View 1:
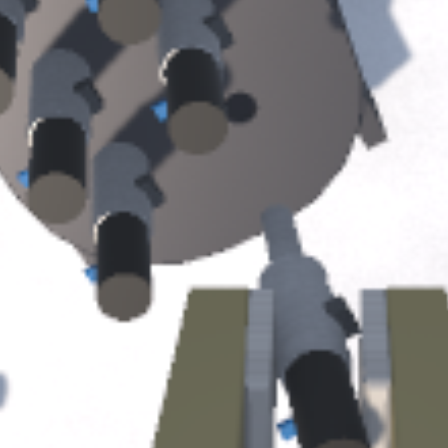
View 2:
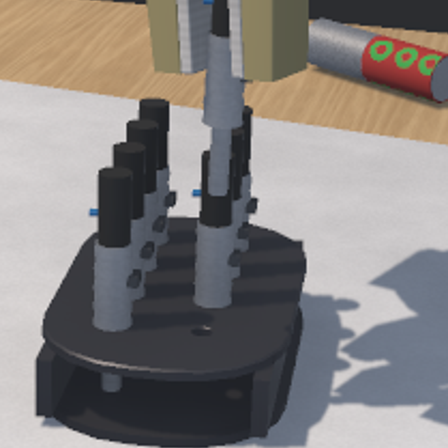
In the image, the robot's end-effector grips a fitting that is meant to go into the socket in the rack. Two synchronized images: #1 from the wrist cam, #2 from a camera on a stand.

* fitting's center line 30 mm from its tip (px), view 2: (228, 29)
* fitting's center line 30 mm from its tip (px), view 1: (317, 380)
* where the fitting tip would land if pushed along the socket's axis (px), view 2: (211, 333)
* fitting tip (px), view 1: (276, 218)
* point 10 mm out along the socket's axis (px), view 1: (246, 146)
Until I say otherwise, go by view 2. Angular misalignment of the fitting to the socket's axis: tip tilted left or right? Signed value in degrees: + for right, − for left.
-1
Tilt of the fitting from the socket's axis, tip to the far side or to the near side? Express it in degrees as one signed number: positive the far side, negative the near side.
+1
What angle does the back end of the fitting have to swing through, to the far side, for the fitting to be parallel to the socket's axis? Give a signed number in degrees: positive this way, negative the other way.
+1
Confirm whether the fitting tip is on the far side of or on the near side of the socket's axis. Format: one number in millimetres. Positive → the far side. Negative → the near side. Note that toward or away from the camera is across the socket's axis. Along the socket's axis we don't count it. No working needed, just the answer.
-0.7
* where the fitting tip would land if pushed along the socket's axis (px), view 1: (255, 105)
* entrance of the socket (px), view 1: (239, 108)
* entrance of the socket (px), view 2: (202, 331)
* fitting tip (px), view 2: (217, 192)
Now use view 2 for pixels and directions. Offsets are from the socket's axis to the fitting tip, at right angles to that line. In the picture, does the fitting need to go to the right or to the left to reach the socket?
It needs to go to the left.
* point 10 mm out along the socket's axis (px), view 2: (204, 281)
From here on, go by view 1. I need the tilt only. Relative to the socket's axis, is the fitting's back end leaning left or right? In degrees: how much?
right, 2 degrees
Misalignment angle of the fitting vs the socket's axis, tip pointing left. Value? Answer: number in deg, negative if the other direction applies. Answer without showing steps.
+2
